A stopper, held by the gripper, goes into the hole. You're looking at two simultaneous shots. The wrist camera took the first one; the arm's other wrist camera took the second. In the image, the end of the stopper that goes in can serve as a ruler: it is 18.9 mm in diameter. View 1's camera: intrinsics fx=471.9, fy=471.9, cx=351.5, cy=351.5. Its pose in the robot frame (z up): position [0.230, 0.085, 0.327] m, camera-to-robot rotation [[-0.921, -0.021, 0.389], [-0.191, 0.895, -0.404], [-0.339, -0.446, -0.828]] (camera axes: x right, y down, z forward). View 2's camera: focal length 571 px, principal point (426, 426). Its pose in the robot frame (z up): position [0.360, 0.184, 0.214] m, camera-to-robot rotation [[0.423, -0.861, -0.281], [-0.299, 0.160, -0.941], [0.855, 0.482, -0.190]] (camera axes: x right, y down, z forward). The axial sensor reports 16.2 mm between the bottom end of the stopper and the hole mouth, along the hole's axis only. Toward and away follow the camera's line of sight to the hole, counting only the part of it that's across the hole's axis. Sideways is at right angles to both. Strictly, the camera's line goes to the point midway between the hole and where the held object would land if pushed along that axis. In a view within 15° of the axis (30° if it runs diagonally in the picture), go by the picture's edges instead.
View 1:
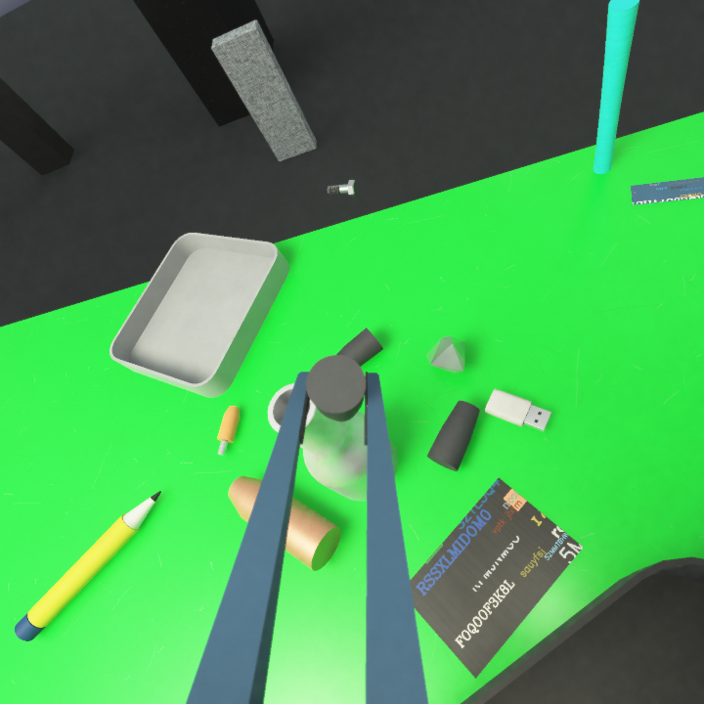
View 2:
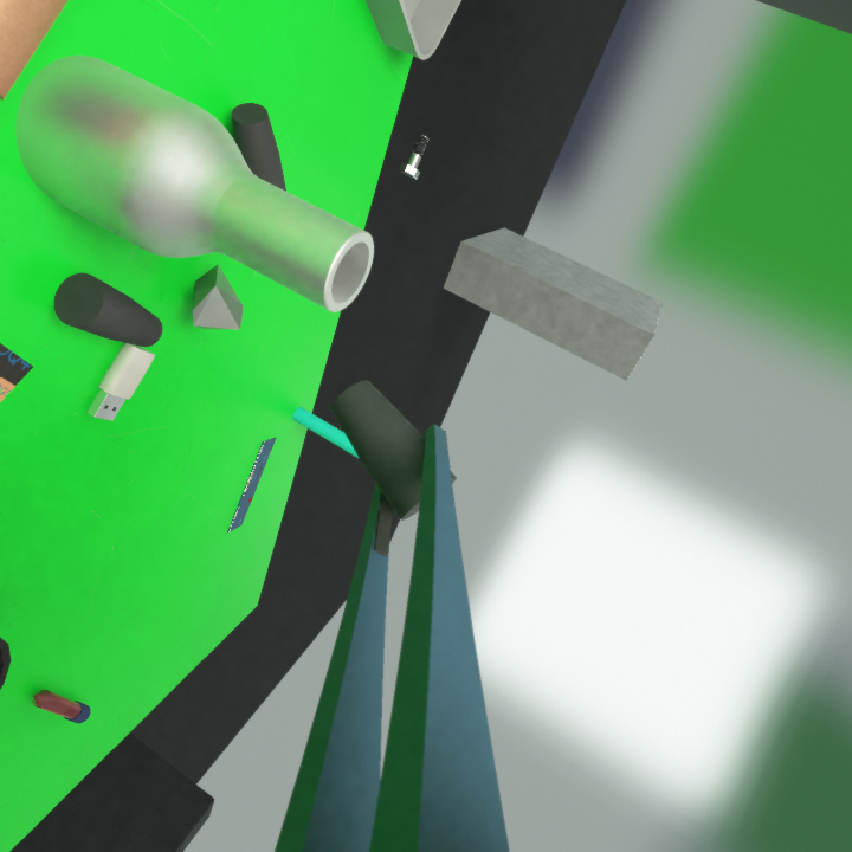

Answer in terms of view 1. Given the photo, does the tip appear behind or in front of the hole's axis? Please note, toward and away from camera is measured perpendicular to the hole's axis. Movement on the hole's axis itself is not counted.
In front

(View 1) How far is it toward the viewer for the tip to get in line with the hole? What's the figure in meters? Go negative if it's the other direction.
-0.029

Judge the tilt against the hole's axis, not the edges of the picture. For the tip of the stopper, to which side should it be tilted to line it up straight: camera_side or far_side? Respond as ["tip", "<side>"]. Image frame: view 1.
["tip", "camera_side"]
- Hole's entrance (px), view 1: (291, 407)
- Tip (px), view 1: (341, 404)
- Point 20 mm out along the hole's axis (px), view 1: (270, 391)
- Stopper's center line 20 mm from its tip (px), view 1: (338, 394)
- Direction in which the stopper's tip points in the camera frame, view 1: [0.02, 0.28, 0.96]
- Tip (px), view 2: (350, 396)
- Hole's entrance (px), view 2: (350, 273)
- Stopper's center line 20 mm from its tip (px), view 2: (389, 447)
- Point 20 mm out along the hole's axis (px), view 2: (408, 303)
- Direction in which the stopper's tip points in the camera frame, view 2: [-0.61, -0.77, 0.21]
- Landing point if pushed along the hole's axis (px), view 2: (307, 371)
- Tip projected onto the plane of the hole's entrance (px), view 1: (354, 417)
